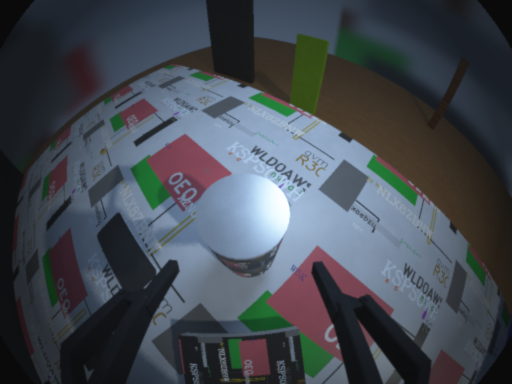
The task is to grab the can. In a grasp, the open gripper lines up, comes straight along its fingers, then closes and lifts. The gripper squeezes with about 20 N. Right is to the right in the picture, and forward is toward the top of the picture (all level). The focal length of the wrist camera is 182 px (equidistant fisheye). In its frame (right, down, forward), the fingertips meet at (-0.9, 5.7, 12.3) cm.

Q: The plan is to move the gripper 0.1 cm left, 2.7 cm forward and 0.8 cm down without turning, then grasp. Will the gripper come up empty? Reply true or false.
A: false

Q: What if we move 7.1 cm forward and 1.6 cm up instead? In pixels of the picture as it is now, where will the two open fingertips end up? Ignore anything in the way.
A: (186, 178) and (305, 177)

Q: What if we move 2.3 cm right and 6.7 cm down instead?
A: (222, 278) and (315, 275)

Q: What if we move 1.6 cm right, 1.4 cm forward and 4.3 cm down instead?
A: (212, 261) and (314, 259)

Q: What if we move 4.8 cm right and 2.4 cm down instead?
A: (242, 274) and (352, 266)
